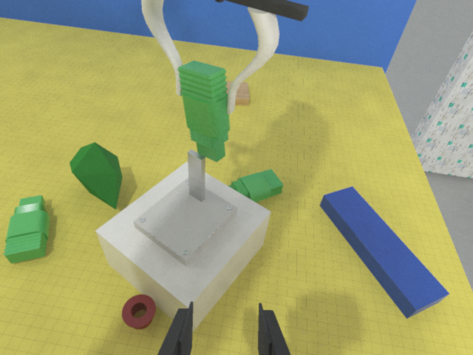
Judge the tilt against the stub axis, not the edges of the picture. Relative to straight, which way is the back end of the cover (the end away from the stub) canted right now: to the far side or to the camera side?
Far side

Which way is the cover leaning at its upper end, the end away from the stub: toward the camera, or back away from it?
Back away from it

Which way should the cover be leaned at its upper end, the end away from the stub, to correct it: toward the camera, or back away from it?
Toward the camera

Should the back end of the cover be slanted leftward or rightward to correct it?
It should be slanted rightward.

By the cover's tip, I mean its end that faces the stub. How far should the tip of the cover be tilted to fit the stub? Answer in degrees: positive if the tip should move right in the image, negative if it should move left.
-7°

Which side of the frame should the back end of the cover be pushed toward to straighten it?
Right

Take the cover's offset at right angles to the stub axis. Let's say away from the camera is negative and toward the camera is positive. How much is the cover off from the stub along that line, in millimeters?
+2 mm

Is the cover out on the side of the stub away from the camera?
No

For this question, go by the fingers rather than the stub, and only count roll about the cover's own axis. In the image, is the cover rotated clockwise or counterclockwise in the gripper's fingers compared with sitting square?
clockwise

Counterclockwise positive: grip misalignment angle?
-14°

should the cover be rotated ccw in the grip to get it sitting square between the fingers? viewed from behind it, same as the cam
yes

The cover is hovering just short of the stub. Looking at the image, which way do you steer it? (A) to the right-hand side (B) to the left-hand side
B
